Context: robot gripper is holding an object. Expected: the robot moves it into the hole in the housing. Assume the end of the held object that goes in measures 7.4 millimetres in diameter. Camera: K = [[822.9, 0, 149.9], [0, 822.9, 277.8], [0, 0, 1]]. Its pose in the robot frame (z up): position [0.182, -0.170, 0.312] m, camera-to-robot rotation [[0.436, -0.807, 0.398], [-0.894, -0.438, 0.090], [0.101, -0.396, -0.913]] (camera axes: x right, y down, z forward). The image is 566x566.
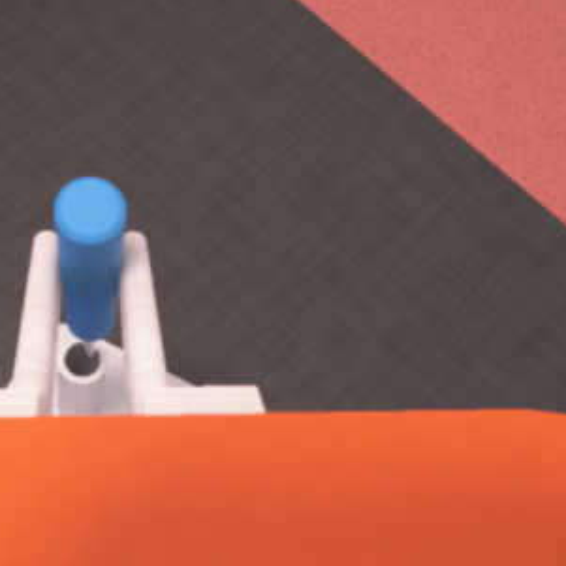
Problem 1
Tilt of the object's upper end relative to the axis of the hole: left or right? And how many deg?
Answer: left, 1°
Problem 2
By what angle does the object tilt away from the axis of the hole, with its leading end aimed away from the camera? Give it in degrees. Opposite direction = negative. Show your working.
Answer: If it were straight, the object would be seen about 18° from end-on
It's seen about 12° from end-on
Its upper end leans 18 - 12 = 6° toward the camera, so its leading end points away from the camera
Answer: +6
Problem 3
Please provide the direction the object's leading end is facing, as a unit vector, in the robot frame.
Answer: [0.11, 0.02, -0.99]
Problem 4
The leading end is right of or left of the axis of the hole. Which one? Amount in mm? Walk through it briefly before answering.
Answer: Leading end at [90, 354], hole at [82, 359]
Gap along the axis ≈ 6.5 mm
Pushed straight in, it lands at [89, 361]
Its miss has a component of 7.3 px right
Scale that way ≈ 3.45 px/mm
Offset = 7.3 / 3.45 = 2.1 mm
Answer: right, 2.1 mm
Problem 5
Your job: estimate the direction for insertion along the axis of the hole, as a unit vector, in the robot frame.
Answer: [0.00, 0.00, -1.00]
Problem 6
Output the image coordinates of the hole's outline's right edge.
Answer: [100, 361]
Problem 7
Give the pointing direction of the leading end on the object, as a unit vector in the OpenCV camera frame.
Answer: [-0.07, 0.30, 0.95]
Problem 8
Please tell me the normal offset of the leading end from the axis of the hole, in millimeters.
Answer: 2.2 mm
